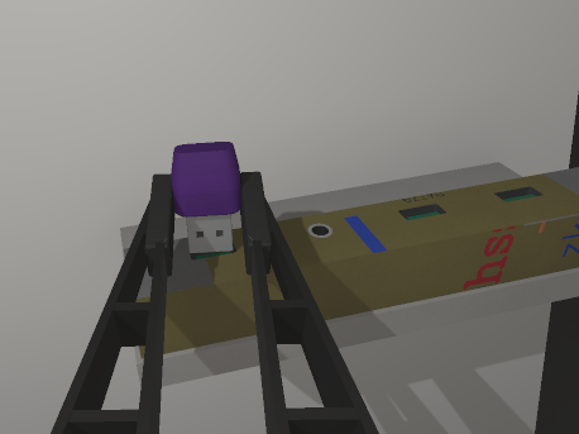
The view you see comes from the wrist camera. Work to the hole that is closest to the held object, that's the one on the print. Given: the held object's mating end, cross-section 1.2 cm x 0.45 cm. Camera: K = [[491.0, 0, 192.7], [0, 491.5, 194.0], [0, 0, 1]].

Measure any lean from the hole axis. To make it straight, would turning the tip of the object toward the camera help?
No
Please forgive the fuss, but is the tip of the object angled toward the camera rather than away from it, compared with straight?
Yes
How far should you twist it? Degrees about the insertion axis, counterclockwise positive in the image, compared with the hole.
+12
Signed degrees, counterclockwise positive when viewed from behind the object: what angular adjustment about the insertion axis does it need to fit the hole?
+12
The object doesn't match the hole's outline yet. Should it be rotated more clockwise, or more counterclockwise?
It should be rotated more counterclockwise.
